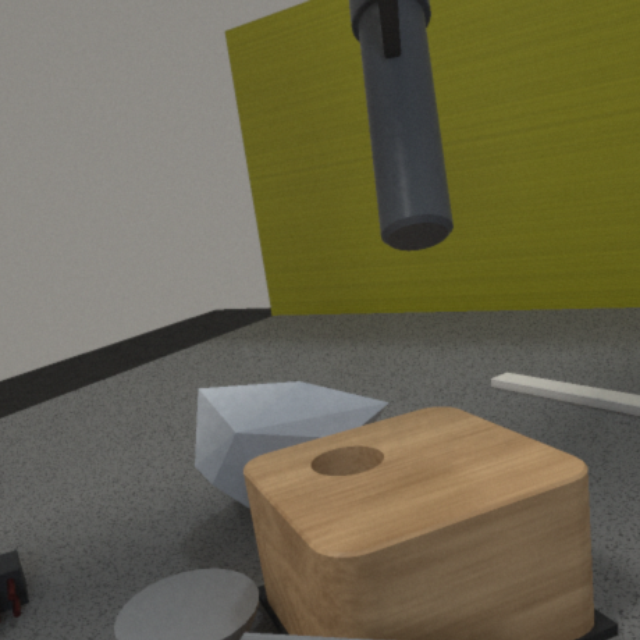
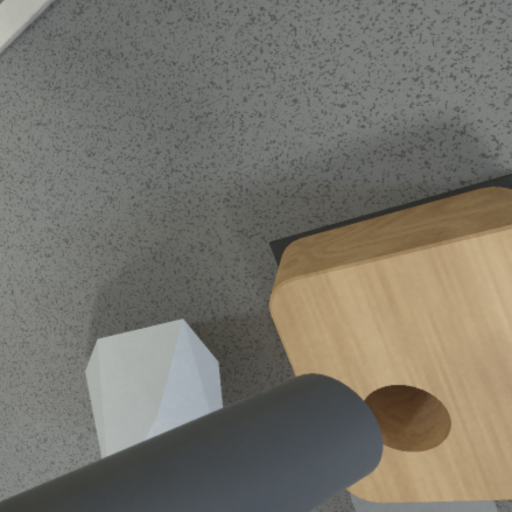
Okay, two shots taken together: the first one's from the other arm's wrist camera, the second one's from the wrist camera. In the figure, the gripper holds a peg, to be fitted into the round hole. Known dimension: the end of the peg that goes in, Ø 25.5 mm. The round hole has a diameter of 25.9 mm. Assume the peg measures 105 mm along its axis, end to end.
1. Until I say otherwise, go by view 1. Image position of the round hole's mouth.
(347, 460)
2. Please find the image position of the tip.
(417, 237)
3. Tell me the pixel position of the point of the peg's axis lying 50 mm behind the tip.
(402, 114)
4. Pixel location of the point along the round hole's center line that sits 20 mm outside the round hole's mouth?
(339, 406)
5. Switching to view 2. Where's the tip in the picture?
(332, 422)
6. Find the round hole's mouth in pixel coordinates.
(404, 418)
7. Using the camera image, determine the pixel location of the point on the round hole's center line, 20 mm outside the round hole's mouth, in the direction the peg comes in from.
(410, 452)
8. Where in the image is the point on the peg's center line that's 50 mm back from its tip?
(187, 497)
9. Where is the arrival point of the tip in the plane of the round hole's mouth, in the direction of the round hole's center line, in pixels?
(333, 313)
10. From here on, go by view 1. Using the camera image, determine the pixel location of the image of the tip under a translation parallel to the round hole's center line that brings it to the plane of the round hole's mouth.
(437, 423)
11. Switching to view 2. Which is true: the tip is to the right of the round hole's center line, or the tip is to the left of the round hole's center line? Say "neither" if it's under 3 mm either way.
Left
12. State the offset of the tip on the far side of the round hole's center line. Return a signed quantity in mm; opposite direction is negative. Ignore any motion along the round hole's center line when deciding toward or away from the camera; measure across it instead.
-39.2
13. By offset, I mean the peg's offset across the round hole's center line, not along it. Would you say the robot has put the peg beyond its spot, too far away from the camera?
No
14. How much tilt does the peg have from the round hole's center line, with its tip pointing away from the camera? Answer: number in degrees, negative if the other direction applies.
9
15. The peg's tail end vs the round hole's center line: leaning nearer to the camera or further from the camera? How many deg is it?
Nearer, 9°
